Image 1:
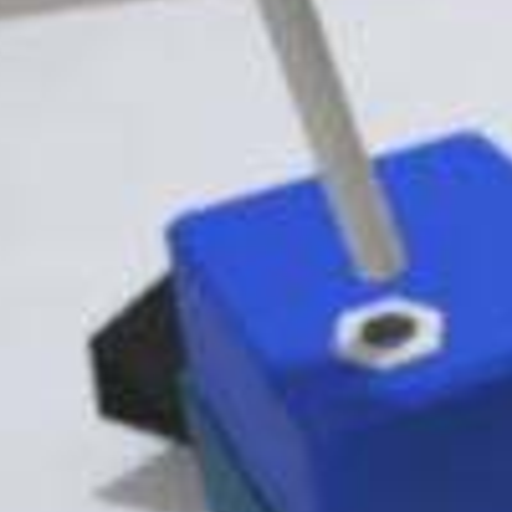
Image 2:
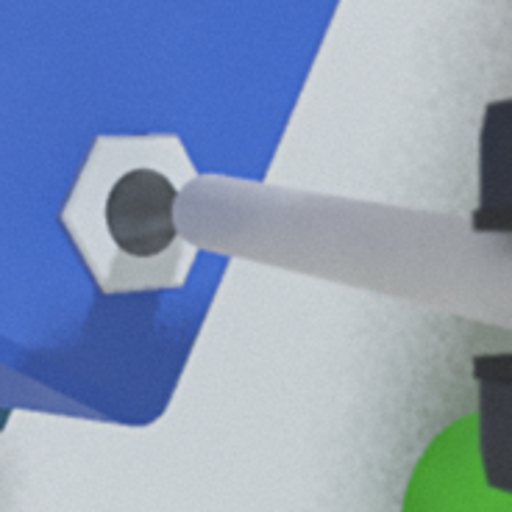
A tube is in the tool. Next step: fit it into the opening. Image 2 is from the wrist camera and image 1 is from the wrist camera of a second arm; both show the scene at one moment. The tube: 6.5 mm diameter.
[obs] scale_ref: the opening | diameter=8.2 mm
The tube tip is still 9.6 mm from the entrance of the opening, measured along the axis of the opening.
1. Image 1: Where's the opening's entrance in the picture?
(388,330)
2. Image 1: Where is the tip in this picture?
(382,268)
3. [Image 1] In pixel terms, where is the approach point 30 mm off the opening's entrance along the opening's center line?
(364,127)
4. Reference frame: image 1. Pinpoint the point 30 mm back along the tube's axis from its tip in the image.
(305,59)
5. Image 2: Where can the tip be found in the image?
(207,211)
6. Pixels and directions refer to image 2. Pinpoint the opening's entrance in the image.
(143,212)
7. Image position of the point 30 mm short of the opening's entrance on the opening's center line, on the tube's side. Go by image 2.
(358,213)
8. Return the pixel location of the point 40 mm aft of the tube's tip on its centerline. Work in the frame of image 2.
(438,260)
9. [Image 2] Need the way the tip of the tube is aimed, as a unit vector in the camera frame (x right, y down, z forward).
[-0.54, -0.07, 0.84]
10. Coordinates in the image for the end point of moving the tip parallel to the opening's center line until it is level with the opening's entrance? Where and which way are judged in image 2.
(145,211)
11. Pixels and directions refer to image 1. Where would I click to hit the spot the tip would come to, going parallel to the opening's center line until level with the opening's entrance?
(390,330)
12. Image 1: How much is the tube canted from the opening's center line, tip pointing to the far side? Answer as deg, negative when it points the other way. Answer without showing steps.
-5
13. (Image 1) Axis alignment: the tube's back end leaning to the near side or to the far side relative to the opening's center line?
Far side
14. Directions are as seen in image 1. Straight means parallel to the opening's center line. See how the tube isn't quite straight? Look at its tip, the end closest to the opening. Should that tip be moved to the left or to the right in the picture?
Left
